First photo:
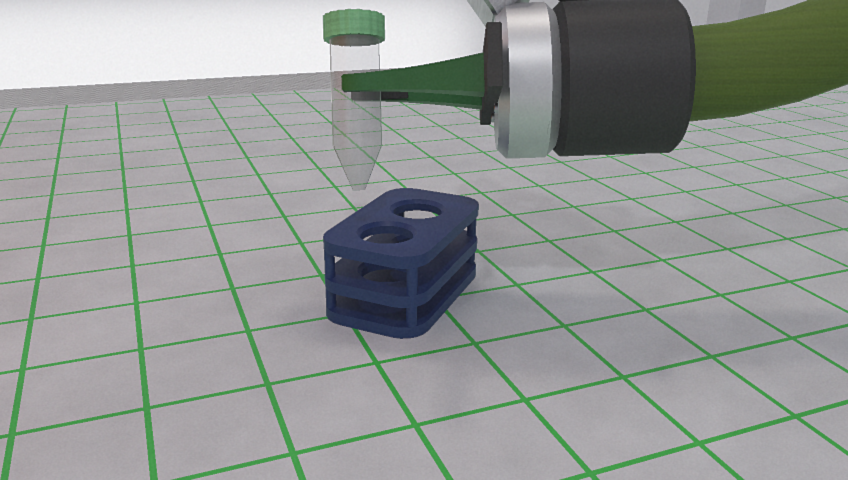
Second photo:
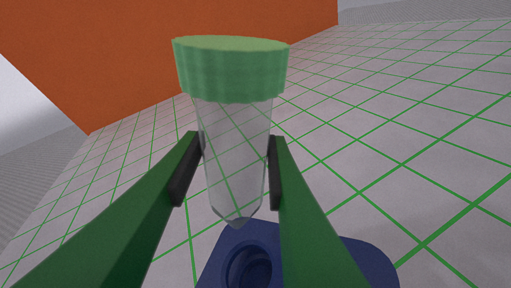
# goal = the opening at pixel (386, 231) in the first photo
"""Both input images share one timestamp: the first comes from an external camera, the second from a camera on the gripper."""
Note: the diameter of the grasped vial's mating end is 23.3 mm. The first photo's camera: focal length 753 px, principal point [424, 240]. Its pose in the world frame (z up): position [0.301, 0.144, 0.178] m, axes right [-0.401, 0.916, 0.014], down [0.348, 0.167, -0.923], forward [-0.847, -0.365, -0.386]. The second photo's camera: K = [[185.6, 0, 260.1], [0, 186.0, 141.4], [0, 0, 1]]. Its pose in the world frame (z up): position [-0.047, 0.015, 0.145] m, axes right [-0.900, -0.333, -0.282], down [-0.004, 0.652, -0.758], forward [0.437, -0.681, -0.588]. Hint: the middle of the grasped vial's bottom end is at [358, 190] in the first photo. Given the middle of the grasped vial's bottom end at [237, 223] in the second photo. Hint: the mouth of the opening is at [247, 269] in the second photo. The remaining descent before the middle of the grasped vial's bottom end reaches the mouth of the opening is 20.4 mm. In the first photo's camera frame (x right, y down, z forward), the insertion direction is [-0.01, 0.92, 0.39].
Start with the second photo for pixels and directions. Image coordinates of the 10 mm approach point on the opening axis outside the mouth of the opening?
[240, 261]

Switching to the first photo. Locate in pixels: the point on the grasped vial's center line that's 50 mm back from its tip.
[355, 83]

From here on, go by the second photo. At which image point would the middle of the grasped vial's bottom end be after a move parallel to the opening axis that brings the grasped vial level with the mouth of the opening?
[250, 241]

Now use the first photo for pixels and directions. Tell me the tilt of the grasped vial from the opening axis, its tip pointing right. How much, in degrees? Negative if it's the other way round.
1

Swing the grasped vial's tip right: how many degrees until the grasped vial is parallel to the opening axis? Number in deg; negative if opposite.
-1

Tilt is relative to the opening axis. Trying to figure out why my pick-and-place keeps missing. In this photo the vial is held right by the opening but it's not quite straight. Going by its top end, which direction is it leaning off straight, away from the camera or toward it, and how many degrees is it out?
Away from the camera, 20°

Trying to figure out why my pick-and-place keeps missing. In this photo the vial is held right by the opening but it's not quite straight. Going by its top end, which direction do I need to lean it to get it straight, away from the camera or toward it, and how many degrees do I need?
Toward the camera, 20°

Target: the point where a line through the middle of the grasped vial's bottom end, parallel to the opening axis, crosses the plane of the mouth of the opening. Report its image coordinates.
[359, 230]

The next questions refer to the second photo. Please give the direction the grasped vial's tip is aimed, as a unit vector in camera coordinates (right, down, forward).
[-0.06, 0.82, 0.56]

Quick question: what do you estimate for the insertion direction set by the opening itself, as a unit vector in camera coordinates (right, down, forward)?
[0.28, 0.76, 0.59]

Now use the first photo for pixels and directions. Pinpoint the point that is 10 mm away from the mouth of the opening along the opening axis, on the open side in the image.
[386, 212]

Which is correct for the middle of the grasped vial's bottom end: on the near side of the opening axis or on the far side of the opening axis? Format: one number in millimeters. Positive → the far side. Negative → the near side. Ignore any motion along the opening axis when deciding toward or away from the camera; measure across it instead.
2.5

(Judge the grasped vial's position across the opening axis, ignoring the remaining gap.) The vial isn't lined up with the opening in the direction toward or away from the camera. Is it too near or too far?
Too far

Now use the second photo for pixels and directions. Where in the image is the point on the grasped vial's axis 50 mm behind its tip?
[235, 141]
